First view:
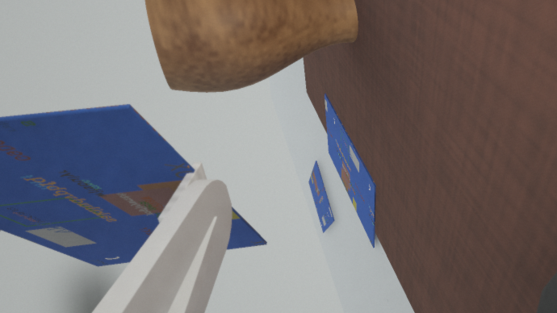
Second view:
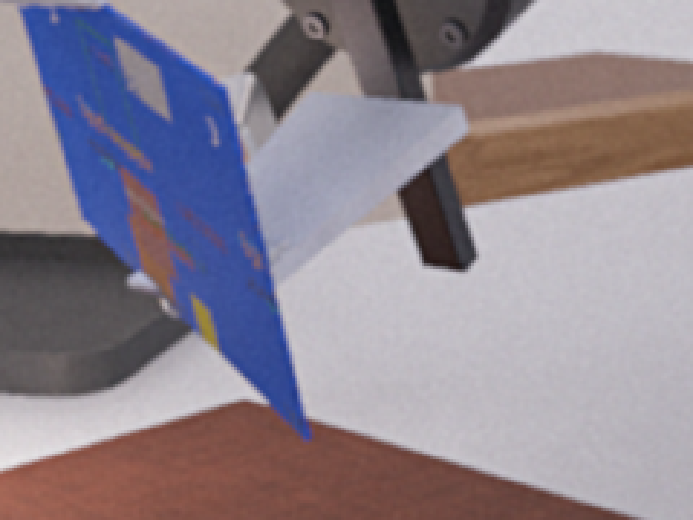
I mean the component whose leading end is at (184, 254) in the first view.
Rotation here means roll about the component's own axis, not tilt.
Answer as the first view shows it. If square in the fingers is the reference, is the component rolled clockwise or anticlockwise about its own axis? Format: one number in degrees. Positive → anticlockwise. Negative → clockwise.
7
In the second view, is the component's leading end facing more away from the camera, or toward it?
Toward
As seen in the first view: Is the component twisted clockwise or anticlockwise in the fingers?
Anticlockwise
